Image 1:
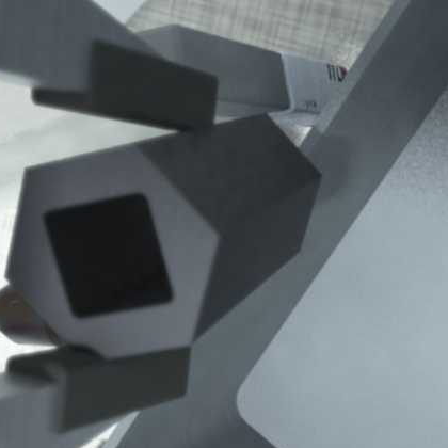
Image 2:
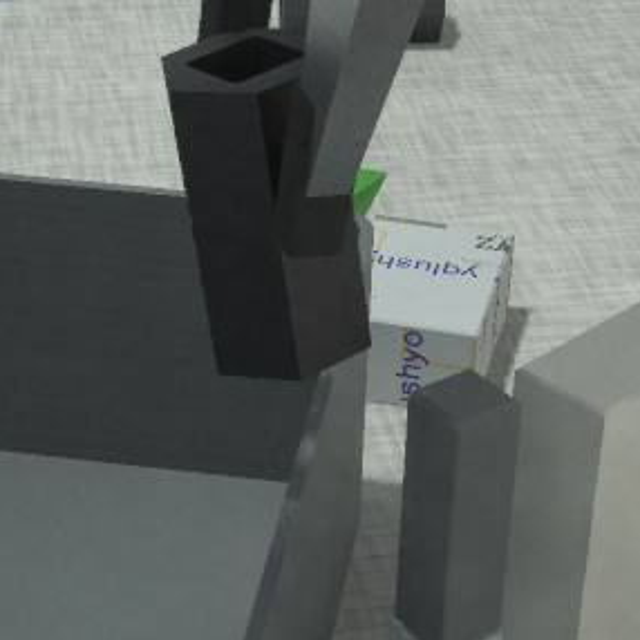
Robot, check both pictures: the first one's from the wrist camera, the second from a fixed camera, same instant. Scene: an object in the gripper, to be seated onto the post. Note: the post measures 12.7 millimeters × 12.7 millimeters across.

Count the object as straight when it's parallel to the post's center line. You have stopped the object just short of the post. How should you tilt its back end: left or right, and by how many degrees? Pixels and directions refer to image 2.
Right, 9°
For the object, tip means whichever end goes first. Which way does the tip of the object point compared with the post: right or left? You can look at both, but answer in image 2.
Right
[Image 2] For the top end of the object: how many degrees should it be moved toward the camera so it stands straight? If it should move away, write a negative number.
+3°
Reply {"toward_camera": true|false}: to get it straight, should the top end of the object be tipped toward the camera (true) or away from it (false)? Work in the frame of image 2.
{"toward_camera": true}
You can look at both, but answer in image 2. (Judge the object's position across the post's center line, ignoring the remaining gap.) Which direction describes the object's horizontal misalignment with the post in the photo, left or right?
Left
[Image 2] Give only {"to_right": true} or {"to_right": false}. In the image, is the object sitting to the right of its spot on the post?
{"to_right": false}
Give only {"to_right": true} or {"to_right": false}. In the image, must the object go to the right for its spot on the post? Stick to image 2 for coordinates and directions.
{"to_right": true}
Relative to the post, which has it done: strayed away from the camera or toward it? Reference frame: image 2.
away
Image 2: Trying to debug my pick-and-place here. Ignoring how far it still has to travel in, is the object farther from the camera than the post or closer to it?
Farther
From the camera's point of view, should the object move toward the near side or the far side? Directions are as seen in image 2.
Toward the near side.
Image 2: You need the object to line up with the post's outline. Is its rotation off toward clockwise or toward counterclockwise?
It's off toward counterclockwise.
